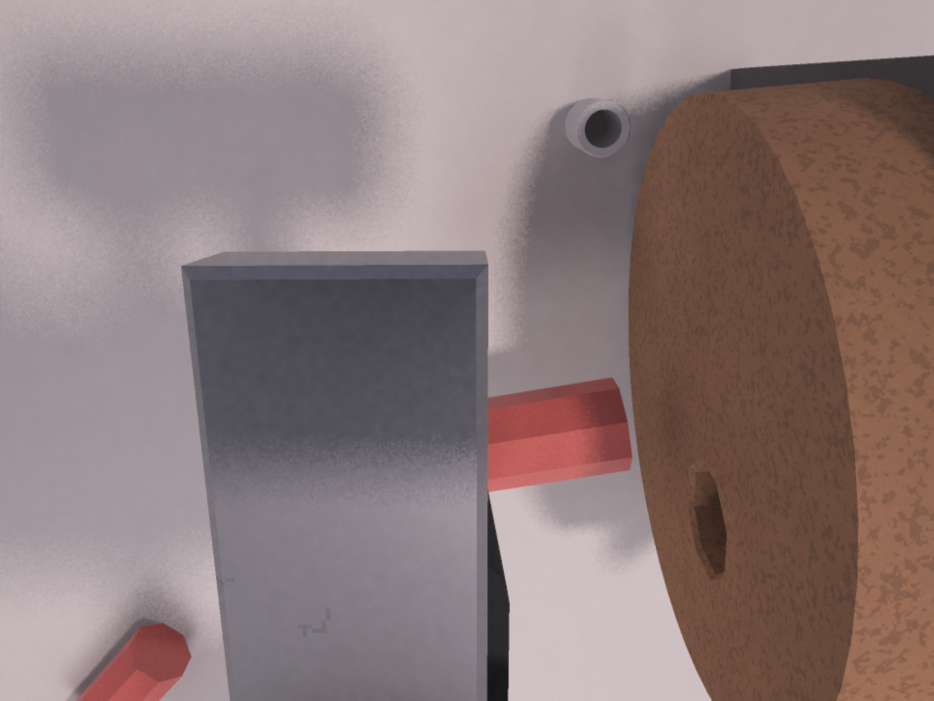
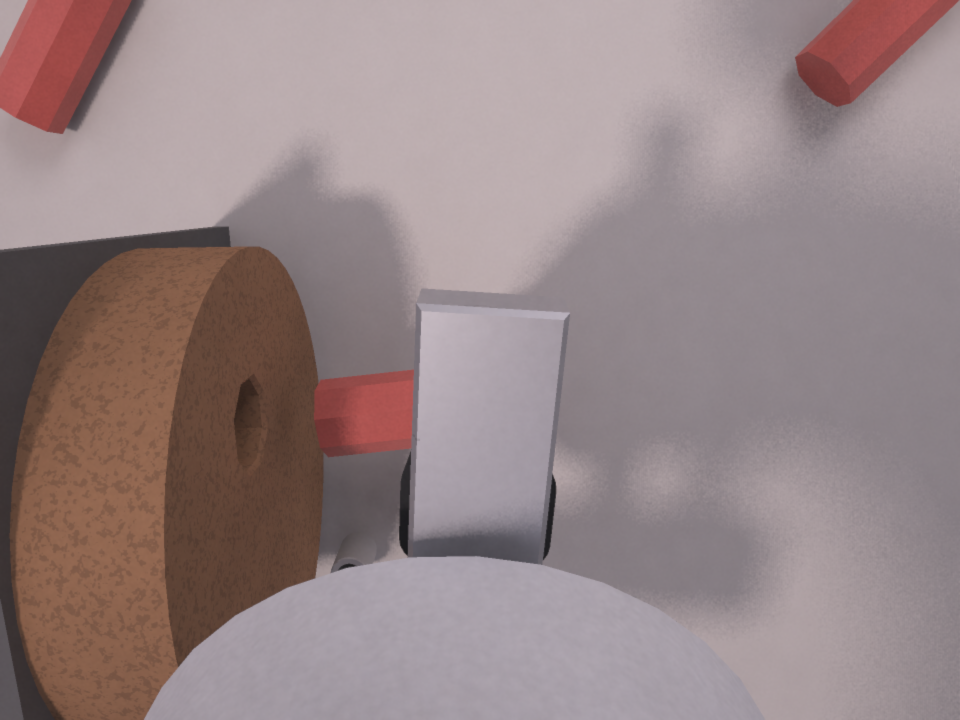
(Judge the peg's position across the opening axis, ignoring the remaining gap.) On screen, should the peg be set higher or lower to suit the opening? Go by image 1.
lower
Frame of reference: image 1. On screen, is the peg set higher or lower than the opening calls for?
higher
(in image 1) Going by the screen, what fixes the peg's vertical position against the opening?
Bring it lower
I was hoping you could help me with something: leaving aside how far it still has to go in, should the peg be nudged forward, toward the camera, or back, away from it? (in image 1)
forward
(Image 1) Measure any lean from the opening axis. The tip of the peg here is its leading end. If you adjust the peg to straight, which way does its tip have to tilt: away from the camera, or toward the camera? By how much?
Away from the camera, 2.9 degrees
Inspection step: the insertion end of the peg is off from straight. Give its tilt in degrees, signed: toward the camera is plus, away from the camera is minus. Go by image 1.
2.9°
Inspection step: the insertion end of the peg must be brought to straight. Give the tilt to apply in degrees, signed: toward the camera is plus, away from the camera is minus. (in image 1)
-2.9°
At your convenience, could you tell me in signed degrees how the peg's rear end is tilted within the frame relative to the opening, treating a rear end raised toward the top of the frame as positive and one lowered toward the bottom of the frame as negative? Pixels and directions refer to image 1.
-4.6°
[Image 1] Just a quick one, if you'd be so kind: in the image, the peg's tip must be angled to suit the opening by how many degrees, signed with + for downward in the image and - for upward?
+4.6°
